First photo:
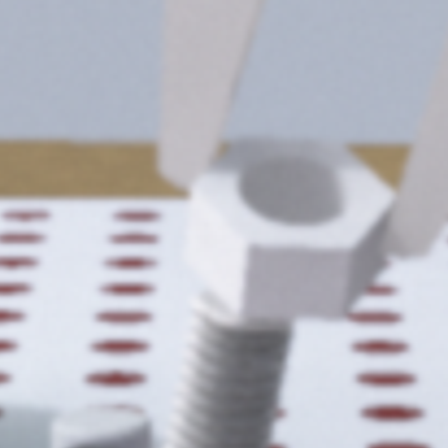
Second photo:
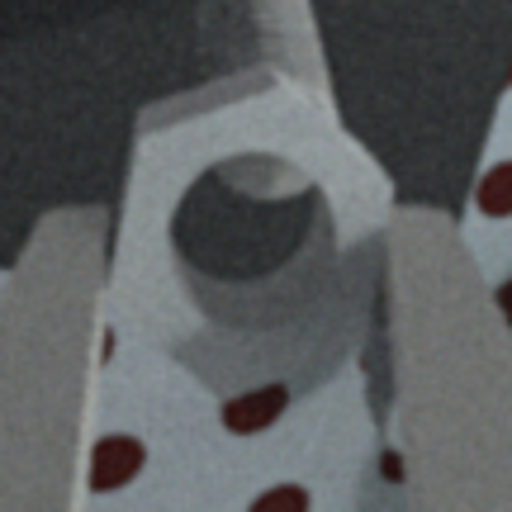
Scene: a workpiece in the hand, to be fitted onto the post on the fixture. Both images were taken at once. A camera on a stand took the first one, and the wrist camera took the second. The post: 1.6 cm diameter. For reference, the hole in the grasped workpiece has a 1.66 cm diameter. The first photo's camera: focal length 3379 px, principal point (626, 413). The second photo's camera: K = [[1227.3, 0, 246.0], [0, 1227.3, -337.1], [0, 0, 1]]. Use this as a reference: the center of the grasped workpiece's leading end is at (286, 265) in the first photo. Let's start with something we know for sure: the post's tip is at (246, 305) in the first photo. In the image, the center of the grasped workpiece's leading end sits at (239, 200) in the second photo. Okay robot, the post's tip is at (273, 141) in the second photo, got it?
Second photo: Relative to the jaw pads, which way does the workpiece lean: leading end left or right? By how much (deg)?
left, 6°
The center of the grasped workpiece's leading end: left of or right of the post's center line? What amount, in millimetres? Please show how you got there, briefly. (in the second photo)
Leading end at (239, 200), post at (273, 141)
Gap along the axis ≈ 6.7 mm
Pushed straight on, it lands at (235, 161)
Its miss has a component of 40.0 px left
Scale that way ≈ 8.85 px/mm
Offset = 40.0 / 8.85 = 4.5 mm
Answer: left, 4.5 mm
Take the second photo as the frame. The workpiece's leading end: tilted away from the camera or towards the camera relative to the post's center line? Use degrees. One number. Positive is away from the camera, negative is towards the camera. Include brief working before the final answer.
If it were straight, the workpiece would be seen about 37° from end-on
It's seen about 16° from end-on
Its tail end leans 37 - 16 = 21° towards the camera, so its leading end points away from the camera
Answer: 21
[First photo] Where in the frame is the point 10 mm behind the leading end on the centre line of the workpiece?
(292, 211)
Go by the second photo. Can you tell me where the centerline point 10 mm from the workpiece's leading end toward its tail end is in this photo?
(249, 229)
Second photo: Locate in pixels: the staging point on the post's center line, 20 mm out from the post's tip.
(293, 267)
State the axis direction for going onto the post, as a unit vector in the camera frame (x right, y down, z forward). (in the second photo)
[-0.08, -0.23, 0.97]
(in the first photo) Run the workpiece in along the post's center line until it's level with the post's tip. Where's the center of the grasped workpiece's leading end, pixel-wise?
(277, 307)
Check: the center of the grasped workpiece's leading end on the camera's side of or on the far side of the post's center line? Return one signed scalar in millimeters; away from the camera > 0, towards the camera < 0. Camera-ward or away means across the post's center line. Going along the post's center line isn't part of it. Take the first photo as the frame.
1.8
